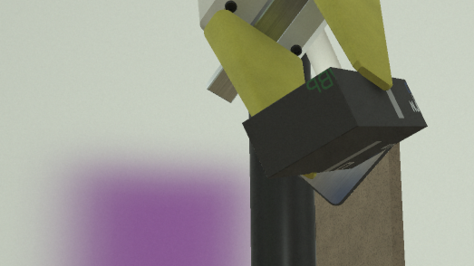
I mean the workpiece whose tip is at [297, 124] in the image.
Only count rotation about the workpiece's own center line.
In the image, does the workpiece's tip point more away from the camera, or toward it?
Toward
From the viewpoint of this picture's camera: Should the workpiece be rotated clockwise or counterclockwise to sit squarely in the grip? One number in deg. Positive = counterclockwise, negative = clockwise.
+19
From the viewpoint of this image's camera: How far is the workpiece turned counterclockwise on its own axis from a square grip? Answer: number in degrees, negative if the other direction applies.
-19
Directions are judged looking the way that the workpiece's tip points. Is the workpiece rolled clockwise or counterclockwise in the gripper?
Counterclockwise
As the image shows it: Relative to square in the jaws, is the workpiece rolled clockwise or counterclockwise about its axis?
Clockwise
